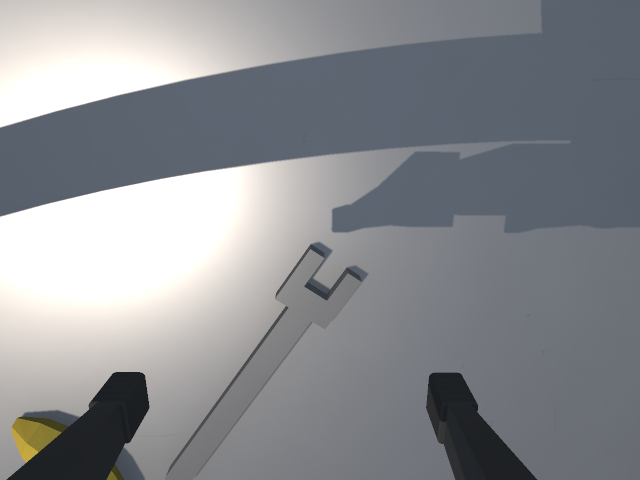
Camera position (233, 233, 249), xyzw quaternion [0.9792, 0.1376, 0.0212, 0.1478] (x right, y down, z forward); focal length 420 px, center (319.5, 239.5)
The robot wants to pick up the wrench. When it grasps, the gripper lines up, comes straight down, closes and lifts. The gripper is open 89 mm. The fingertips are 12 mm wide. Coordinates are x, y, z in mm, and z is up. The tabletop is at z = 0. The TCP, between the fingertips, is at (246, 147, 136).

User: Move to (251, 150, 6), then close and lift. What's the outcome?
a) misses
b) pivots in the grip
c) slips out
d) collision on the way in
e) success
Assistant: b

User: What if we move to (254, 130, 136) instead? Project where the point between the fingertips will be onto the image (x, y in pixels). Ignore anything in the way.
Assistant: (296, 438)

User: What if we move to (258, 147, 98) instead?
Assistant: (322, 338)
